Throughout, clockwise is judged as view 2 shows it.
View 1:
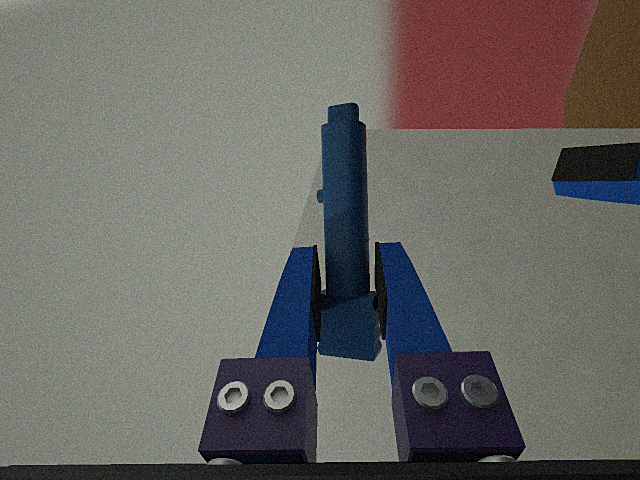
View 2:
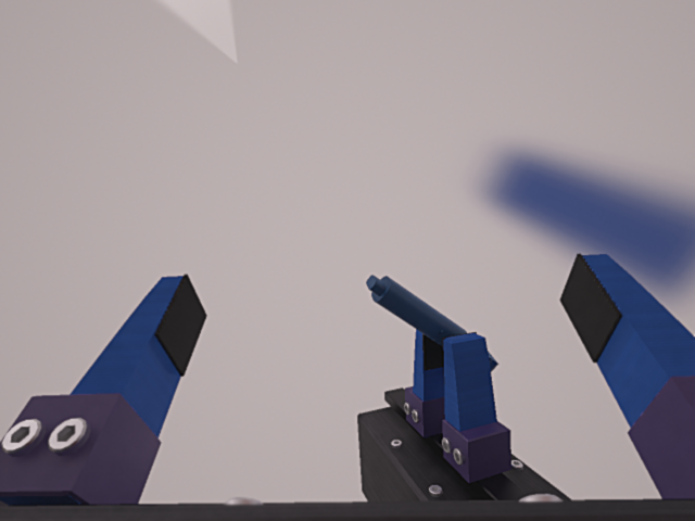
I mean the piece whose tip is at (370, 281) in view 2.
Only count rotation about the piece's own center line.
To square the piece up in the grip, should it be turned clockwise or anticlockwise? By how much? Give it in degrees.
anticlockwise, 19.3°
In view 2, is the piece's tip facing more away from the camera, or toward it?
toward
